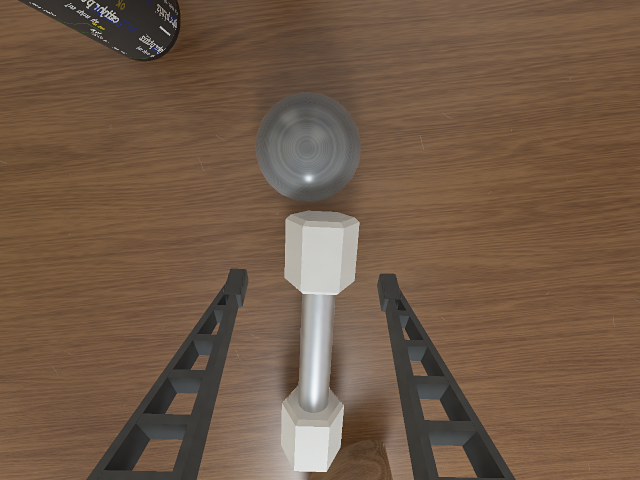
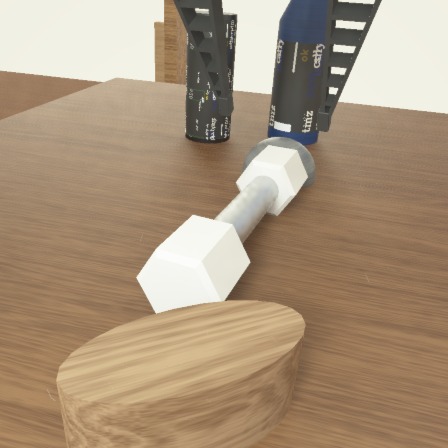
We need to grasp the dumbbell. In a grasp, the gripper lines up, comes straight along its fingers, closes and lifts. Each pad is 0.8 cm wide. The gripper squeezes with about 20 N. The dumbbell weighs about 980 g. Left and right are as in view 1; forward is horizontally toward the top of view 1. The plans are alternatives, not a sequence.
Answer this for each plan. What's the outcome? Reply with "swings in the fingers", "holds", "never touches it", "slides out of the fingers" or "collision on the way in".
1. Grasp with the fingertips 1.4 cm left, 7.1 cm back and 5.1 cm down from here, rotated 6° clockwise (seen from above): holds
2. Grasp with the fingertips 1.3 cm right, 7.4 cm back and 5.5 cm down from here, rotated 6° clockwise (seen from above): holds
